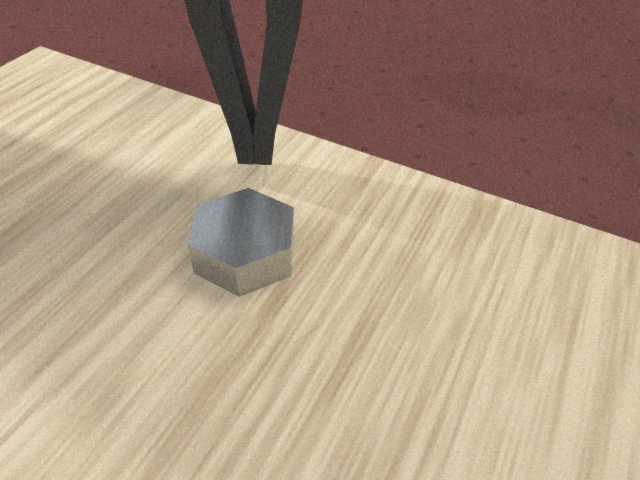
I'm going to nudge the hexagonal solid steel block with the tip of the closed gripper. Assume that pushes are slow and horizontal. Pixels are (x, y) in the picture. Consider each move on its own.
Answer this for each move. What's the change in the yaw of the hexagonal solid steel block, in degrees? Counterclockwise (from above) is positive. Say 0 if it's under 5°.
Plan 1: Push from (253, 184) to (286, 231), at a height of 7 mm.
-41
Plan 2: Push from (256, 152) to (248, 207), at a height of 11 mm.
0
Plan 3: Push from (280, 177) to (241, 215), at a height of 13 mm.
31
